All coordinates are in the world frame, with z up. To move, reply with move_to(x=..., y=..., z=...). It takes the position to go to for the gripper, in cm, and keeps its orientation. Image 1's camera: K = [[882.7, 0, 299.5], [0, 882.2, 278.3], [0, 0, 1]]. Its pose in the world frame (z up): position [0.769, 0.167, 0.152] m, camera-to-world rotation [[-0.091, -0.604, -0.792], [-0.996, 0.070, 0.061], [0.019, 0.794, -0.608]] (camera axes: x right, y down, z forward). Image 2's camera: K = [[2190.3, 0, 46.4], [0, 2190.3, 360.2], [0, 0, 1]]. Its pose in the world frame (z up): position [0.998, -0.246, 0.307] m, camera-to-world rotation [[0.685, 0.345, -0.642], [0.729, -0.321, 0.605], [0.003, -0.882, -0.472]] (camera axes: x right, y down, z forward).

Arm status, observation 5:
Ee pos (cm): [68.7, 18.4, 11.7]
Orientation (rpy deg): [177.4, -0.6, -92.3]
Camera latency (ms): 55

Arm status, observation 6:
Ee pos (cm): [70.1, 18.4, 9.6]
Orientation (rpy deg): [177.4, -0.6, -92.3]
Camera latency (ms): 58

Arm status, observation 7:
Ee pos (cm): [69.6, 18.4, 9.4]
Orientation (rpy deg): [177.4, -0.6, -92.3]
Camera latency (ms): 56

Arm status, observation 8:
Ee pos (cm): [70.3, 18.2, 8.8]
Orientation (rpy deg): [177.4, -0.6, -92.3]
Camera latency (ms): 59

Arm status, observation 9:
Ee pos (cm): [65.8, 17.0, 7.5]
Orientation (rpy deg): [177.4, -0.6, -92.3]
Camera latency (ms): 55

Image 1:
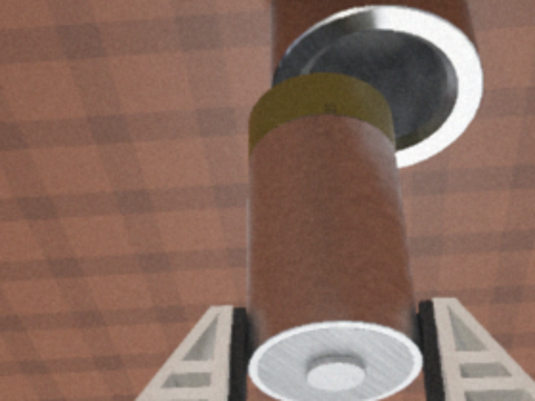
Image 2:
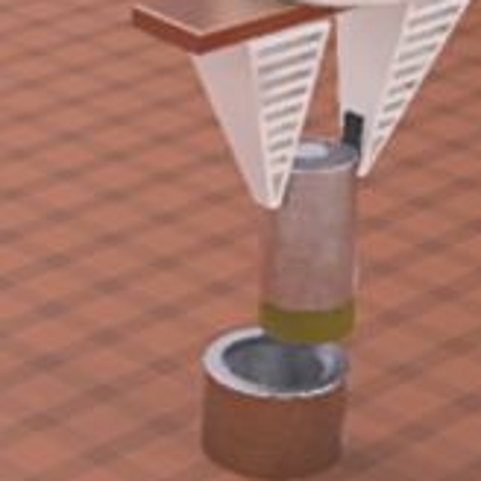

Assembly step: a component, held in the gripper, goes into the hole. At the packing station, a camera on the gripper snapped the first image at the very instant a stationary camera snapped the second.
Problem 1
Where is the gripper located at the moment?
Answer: [65.8, 17.0, 7.5]
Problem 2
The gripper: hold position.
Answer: move_to(x=65.8, y=17.0, z=7.5)
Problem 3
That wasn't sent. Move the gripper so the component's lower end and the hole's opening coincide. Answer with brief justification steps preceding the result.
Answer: Now at [65.8, 17.0, 7.5]
Move by [-0.1, -1.1, -0.7]
x: 65.8 - 0.1 = 65.7
y: 17.0 - 1.1 = 15.9
z: 7.5 - 0.7 = 6.8
So: move_to(x=65.7, y=15.9, z=6.8)
